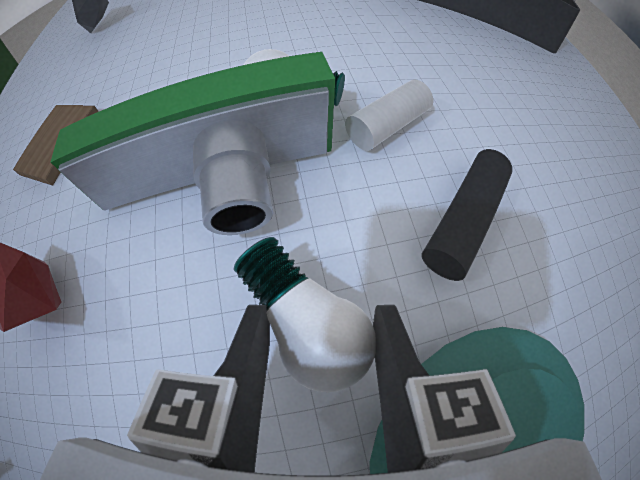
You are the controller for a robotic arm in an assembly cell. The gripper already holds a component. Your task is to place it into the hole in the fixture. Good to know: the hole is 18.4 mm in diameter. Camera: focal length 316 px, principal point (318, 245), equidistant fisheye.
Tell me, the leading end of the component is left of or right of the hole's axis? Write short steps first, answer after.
Leading end at (254, 253), hole at (238, 219)
Gap along the axis ≈ 13.1 mm
Pushed straight in, it lands at (248, 216)
Its miss has a component of 10.0 px right
Scale that way ≈ 3.05 px/mm
Offset = 10.0 / 3.05 = 3.3 mm
=> Right
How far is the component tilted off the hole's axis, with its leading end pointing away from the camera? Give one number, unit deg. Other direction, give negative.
-2
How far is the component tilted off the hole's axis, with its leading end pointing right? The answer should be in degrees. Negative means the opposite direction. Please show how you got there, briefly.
Leading end at (254, 253)
30 mm back along its center line: (316, 330)
If it were straight, that would be at (273, 350)
The difference has a component of 46.3 px right
At about 3.45 px/mm, that's 46.3 / 3.45 = 13.4 mm
Its rear end leans asin(13.4 / 30) = 27° that way, so its leading end points left
=> -27
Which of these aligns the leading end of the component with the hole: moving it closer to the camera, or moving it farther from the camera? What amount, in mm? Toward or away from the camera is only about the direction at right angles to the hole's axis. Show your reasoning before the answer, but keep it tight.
Leading end at (254, 253), hole at (238, 219)
Gap along the axis ≈ 13.1 mm
Pushed straight in, it lands at (248, 216)
Its miss has a component of 1.1 px closer to the camera
Scale that way ≈ 1.45 px/mm
Offset = 1.1 / 1.45 = 0.8 mm
=> 0.8 mm farther
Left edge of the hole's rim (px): (210, 224)
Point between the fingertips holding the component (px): (321, 317)
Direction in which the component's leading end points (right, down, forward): [-0.64, -0.75, 0.19]
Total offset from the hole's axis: 3.4 mm
